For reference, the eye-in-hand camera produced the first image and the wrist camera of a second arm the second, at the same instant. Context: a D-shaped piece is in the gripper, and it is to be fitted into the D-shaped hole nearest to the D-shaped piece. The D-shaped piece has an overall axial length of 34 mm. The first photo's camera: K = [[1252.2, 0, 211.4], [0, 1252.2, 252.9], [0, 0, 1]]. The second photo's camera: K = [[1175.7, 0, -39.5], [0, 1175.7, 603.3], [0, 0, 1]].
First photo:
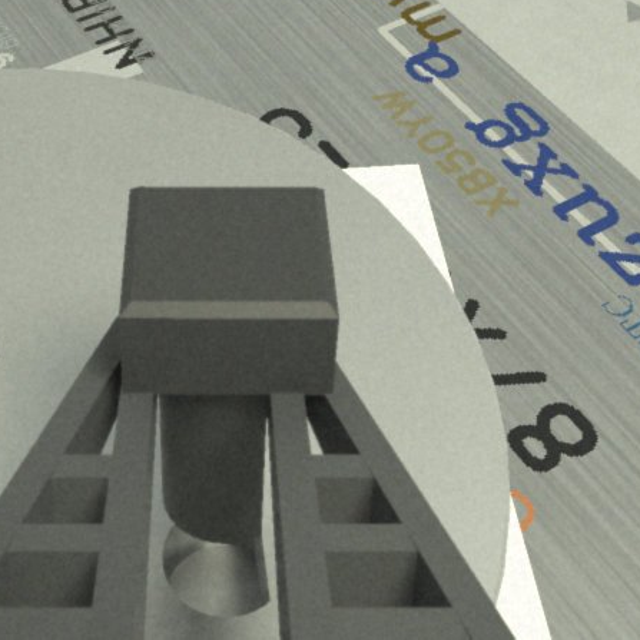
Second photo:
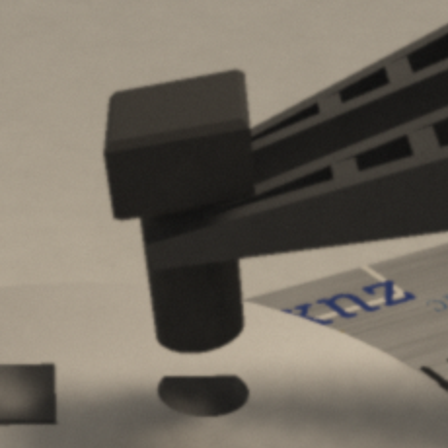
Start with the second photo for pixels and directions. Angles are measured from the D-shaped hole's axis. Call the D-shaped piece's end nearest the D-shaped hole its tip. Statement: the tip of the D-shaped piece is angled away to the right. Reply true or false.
true
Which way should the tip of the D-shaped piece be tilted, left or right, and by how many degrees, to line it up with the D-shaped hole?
Left, 11 degrees
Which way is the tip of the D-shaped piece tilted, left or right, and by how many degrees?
Right, 11 degrees
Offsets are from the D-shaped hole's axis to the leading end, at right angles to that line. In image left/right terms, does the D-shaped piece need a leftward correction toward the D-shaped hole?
No
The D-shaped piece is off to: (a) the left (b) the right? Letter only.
a
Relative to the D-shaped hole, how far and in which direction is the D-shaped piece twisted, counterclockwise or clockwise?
It's twisted 5° clockwise.
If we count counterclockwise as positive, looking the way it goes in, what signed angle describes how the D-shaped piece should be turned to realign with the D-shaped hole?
5°
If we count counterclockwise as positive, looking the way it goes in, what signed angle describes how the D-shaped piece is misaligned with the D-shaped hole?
-5°
